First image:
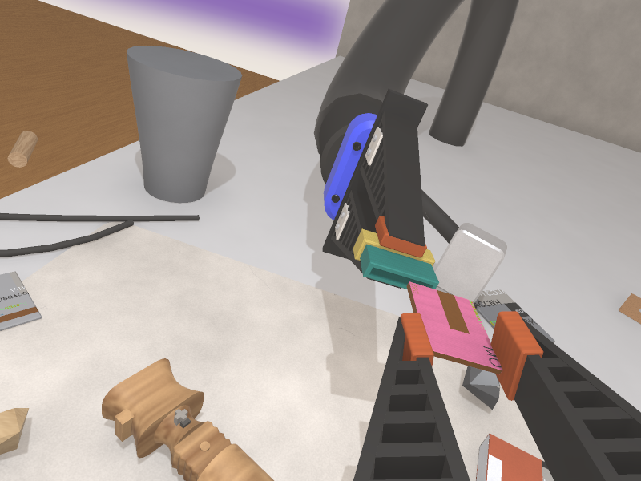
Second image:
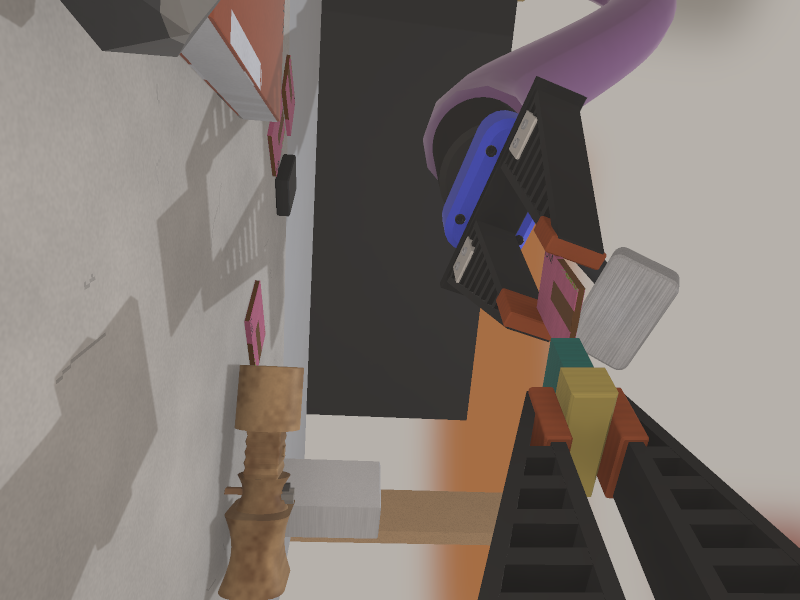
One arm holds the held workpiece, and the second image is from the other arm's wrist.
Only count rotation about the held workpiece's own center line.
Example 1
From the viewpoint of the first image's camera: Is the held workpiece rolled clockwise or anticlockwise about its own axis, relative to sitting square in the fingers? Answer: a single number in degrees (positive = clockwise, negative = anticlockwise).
20

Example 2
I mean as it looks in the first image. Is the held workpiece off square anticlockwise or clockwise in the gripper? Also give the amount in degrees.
clockwise, 20 degrees

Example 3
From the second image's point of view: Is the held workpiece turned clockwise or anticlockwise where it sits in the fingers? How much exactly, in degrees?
anticlockwise, 20 degrees

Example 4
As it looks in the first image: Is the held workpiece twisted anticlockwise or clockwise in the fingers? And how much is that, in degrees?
clockwise, 20 degrees

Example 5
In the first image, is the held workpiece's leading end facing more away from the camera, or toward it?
away
